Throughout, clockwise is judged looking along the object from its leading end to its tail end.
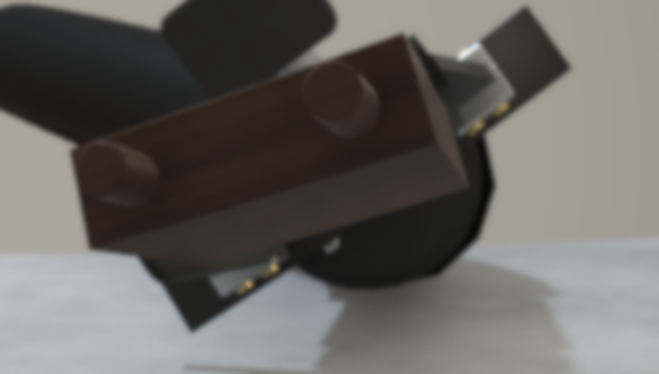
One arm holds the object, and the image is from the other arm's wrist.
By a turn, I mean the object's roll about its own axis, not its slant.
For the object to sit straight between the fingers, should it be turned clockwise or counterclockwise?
counterclockwise
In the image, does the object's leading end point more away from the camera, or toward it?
toward
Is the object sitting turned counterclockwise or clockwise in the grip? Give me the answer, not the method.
clockwise
